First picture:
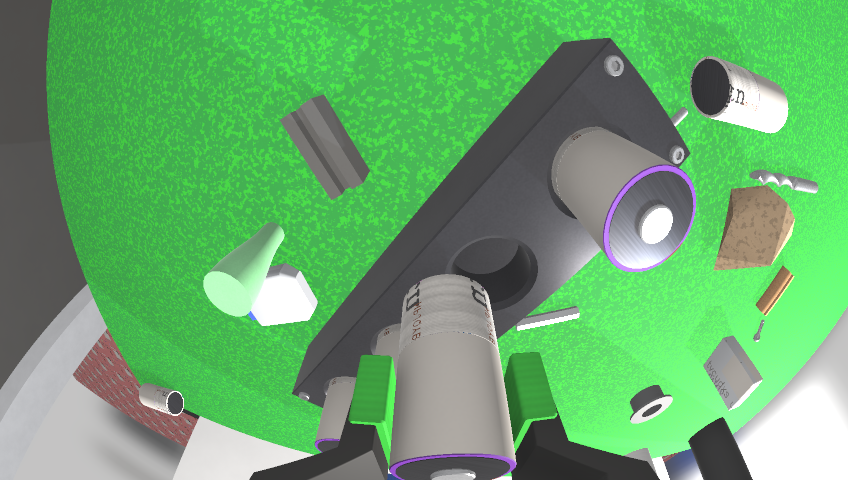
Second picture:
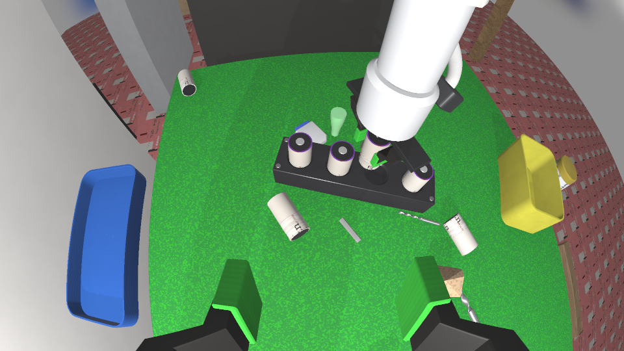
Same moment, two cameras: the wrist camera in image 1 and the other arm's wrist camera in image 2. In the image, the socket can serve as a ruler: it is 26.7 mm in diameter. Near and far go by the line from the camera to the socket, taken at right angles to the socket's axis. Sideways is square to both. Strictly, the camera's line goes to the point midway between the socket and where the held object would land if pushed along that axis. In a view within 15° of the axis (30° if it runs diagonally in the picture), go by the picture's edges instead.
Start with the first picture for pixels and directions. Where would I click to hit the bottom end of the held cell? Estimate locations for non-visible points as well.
[446, 306]
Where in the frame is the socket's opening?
[492, 276]
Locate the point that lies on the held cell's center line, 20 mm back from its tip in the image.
[448, 361]
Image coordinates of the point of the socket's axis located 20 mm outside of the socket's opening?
[502, 320]
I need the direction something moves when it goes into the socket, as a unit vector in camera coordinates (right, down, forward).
[0.02, -0.51, 0.86]
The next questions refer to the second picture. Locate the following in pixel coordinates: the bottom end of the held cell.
[369, 159]
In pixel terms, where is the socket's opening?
[376, 173]
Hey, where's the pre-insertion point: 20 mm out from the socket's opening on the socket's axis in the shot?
[381, 164]
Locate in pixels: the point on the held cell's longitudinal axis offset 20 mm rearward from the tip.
[373, 150]
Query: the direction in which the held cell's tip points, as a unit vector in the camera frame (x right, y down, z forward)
[0.01, 0.43, 0.90]
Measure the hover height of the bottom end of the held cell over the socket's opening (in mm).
10
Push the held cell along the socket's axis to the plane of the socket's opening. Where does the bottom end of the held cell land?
[367, 163]
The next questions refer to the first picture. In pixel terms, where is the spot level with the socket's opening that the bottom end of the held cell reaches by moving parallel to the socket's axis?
[445, 286]
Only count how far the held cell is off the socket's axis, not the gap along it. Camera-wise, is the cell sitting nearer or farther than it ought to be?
farther
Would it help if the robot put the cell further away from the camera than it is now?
No
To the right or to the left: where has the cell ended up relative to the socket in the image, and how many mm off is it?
To the left, 15 mm
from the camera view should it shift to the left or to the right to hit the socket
to the right
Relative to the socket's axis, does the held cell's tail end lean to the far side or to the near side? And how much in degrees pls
3 degrees to the far side
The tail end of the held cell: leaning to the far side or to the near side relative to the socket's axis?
far side
